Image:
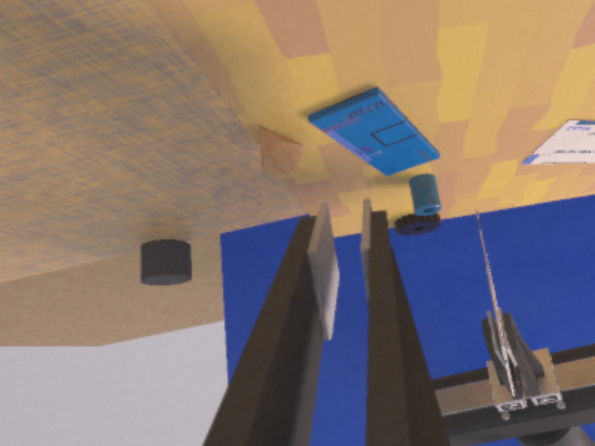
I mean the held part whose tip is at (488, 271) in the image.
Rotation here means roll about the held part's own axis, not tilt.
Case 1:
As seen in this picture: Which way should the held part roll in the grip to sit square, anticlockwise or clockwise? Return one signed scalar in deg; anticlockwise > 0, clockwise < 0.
+2
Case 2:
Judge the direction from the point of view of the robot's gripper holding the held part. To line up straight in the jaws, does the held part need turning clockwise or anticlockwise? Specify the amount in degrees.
2° clockwise
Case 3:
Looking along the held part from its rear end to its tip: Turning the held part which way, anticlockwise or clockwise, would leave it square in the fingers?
clockwise
